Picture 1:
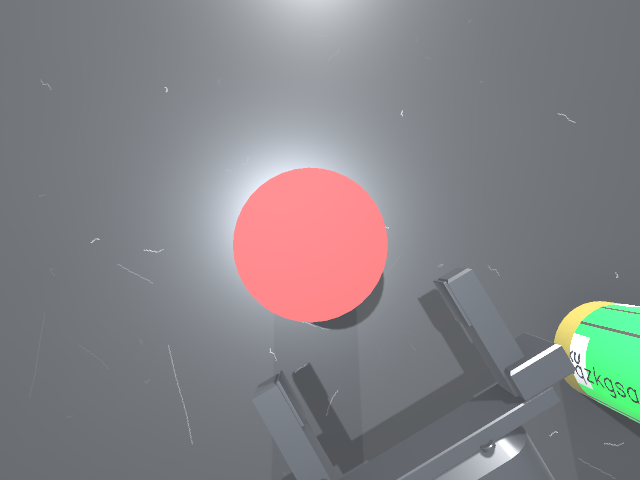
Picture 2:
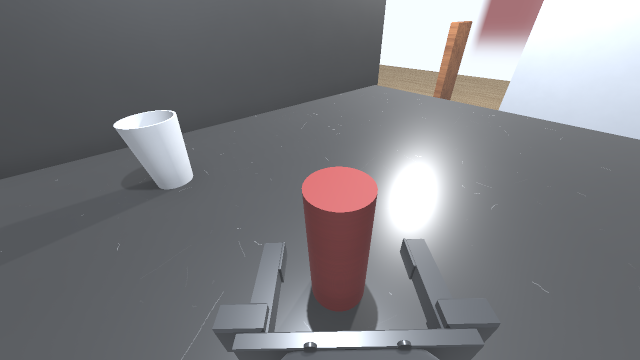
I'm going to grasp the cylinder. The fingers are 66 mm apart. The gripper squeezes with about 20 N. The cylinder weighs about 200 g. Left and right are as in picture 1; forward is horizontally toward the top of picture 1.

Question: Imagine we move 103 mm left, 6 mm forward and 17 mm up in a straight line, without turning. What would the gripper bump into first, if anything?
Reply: The cylinder
